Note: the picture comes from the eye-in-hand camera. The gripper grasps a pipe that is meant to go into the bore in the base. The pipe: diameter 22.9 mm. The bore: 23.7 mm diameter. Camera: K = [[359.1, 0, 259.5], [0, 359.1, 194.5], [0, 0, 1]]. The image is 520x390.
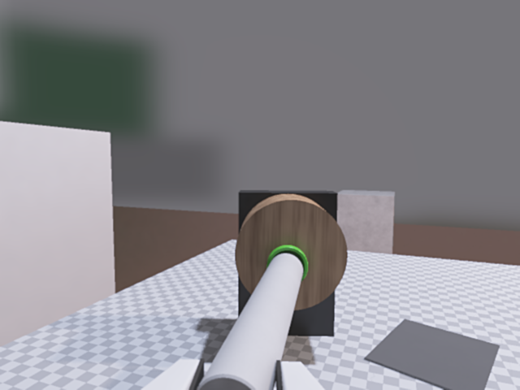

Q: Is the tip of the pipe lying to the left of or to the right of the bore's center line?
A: left

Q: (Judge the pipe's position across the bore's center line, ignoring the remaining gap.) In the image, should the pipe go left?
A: No

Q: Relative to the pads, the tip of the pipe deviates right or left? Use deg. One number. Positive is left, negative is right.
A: -10.3

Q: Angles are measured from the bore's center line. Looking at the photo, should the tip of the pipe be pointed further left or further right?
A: It should be pointed further left.

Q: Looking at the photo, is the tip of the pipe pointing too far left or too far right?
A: It's pointing too far right.

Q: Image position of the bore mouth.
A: (287, 267)

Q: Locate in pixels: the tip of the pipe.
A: (286, 270)

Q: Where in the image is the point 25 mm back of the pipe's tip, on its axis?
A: (280, 282)

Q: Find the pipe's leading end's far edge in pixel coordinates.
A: (289, 286)

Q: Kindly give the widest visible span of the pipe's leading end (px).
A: 34

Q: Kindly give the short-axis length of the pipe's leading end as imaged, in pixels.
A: 32

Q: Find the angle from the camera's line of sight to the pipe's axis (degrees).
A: 19.0

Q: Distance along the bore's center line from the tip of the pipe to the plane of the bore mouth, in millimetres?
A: 3.4 mm

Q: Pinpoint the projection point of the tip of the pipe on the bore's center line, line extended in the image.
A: (287, 268)

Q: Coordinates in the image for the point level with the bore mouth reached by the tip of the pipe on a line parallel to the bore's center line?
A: (285, 268)
